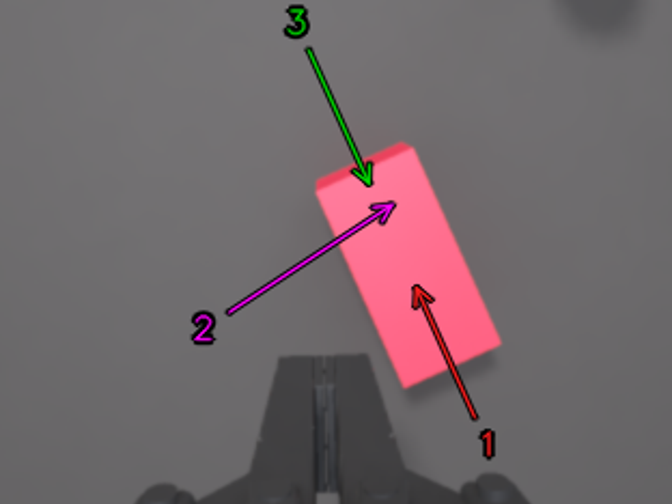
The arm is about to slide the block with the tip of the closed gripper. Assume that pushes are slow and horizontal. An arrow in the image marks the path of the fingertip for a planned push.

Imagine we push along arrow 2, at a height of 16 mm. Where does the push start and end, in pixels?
From (228, 312) to (391, 205)

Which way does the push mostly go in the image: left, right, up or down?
right

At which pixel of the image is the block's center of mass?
(402, 257)

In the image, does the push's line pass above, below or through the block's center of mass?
Above it

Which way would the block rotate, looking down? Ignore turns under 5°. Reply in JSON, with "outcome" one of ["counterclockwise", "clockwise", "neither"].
{"outcome": "clockwise"}
